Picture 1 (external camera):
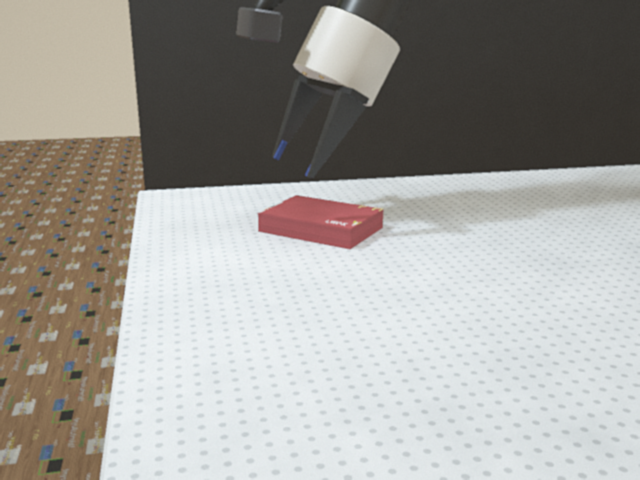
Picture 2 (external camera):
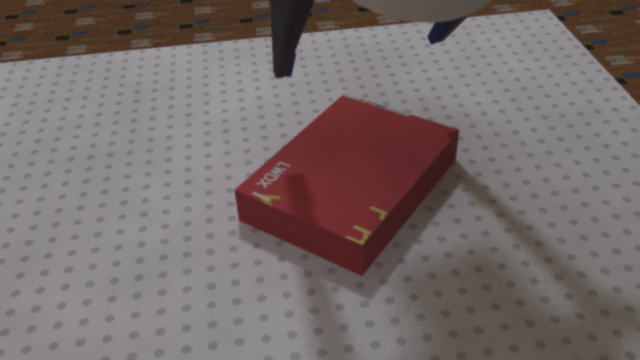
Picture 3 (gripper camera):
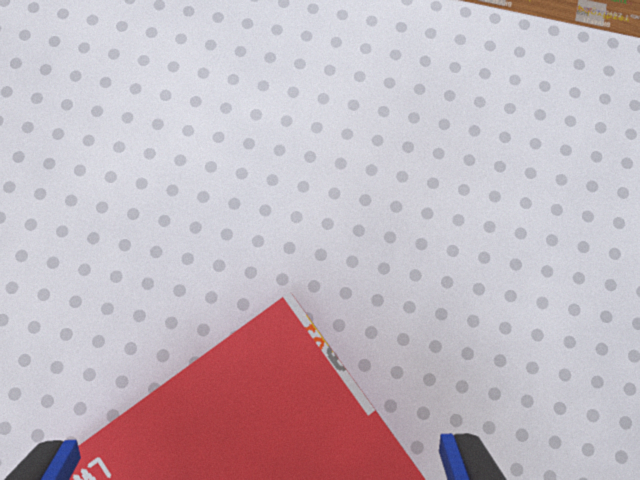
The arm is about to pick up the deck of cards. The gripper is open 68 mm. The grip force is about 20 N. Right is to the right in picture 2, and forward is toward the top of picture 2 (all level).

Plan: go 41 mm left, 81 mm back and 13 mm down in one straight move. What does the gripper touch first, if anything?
Nothing
